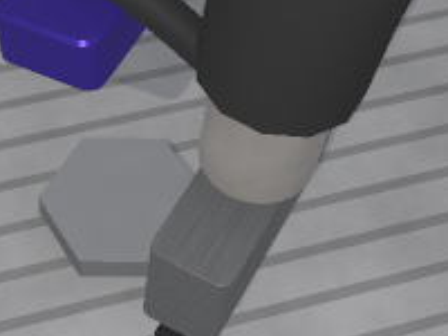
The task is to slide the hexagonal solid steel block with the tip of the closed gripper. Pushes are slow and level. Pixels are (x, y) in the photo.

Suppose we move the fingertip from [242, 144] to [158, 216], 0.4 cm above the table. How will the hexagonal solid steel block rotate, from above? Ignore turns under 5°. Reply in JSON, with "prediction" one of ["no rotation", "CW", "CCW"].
{"prediction": "CW"}
